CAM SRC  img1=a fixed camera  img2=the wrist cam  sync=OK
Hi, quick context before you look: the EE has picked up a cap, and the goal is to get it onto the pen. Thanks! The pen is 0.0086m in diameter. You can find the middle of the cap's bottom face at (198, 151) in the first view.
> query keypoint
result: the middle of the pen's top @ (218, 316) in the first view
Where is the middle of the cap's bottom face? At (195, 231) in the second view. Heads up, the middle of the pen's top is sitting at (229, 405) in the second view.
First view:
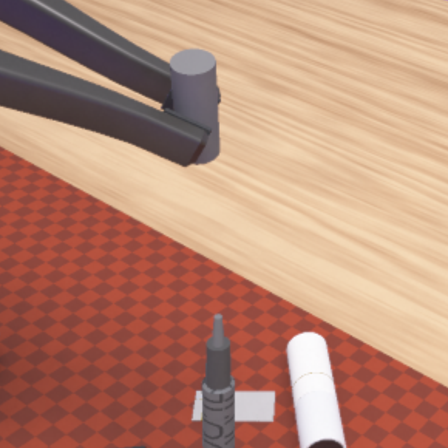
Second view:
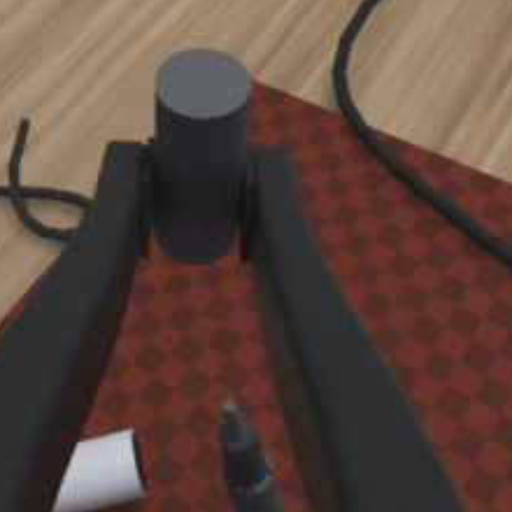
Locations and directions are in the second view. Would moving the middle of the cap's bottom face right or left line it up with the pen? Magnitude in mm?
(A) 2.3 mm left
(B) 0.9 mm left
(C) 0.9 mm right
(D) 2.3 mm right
A
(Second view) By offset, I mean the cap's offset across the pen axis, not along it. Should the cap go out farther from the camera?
Yes
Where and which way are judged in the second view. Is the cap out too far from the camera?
No
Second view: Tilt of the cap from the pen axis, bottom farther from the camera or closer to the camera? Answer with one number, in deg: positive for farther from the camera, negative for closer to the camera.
+2.8
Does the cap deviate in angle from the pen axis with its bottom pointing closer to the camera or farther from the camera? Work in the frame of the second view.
farther
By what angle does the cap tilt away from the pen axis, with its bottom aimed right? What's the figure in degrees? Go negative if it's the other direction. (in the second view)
-10.2
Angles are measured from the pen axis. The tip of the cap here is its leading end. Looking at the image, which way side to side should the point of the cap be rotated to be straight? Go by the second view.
Right
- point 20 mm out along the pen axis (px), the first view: (217, 265)
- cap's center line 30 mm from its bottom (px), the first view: (193, 67)
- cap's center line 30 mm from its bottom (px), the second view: (202, 93)
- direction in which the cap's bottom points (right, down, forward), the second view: [-0.04, 0.73, 0.68]
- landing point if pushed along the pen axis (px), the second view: (247, 428)
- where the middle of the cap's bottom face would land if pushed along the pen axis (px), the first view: (201, 322)
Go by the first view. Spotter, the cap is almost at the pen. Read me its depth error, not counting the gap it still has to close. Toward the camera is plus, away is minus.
+2.6 mm
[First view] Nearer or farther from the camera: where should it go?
farther
